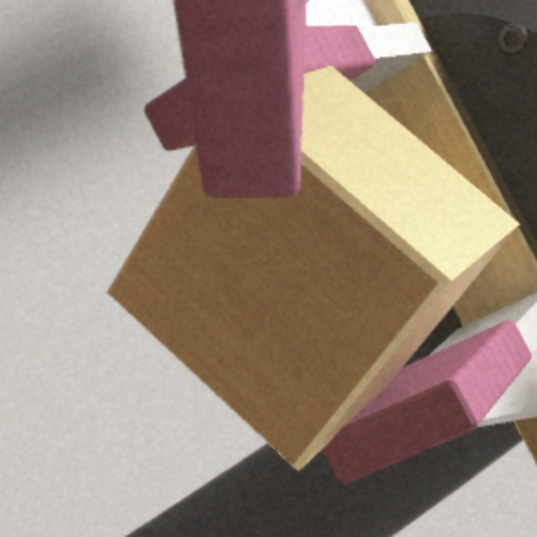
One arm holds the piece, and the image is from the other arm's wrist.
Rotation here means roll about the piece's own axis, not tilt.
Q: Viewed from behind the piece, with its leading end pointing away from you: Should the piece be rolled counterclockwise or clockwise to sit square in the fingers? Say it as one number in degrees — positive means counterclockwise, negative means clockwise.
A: +23
